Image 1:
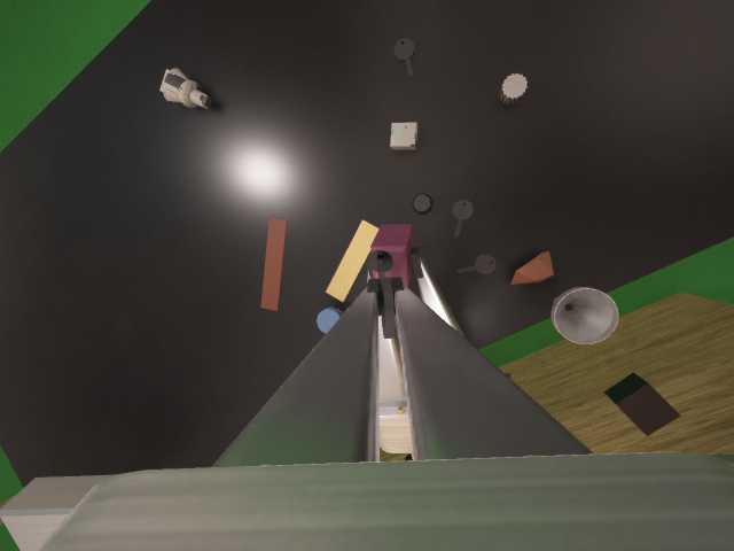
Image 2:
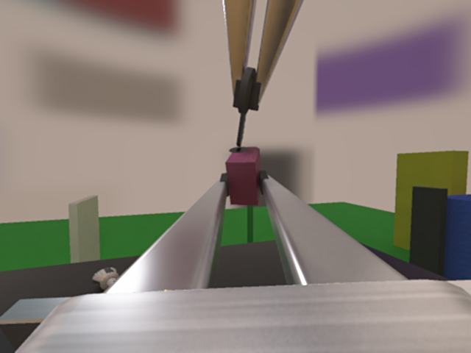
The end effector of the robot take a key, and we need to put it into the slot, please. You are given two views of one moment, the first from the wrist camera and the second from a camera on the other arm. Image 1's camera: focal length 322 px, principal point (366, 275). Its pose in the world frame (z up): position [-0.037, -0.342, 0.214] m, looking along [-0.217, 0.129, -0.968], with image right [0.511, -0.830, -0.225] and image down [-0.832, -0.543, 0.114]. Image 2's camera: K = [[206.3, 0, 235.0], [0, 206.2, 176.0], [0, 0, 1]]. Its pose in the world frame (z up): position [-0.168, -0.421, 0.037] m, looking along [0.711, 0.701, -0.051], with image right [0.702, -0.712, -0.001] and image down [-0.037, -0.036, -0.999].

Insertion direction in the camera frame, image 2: [0.10, 0.90, 0.43]
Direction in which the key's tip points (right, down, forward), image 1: [-0.05, -0.61, 0.79]
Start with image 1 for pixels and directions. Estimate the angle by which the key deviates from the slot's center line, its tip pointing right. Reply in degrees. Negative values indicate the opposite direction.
-17
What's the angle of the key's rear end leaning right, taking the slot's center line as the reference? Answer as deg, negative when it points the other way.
17
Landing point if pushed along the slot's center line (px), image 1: (380, 257)
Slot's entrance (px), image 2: (238, 149)
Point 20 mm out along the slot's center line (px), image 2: (235, 120)
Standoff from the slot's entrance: 2.0 mm
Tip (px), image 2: (238, 145)
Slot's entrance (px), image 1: (380, 261)
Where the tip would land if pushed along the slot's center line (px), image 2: (239, 148)
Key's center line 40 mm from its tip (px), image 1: (387, 313)
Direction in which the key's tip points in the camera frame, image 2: [-0.12, 0.80, 0.59]
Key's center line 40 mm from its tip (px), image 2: (248, 84)
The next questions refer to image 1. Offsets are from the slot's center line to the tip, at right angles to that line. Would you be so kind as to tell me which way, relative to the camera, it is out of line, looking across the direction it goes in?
Toward the camera
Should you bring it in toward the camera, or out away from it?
Out away from it
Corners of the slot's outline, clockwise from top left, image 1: (377, 254), (383, 255), (383, 268), (378, 268)
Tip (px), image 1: (379, 259)
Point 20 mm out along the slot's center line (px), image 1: (373, 280)
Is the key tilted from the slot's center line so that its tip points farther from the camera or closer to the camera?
Closer
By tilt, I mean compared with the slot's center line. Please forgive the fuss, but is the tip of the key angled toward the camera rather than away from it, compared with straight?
Yes
